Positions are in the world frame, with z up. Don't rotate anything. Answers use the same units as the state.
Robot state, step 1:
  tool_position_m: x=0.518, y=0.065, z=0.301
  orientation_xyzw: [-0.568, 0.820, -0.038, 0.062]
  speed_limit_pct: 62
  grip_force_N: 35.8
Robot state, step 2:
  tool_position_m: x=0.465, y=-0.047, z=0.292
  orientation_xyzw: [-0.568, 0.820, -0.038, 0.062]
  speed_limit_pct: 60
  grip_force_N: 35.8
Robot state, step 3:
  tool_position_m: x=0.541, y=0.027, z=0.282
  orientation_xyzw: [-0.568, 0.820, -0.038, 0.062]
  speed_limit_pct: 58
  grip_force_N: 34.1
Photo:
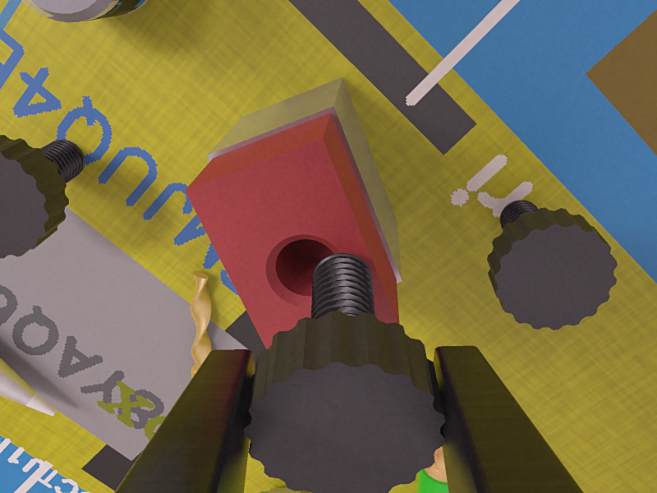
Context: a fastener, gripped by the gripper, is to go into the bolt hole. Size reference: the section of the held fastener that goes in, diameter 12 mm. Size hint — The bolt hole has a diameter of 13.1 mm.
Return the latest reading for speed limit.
58%

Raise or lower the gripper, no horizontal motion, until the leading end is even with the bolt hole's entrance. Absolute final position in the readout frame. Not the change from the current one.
x=0.541, y=0.027, z=0.280
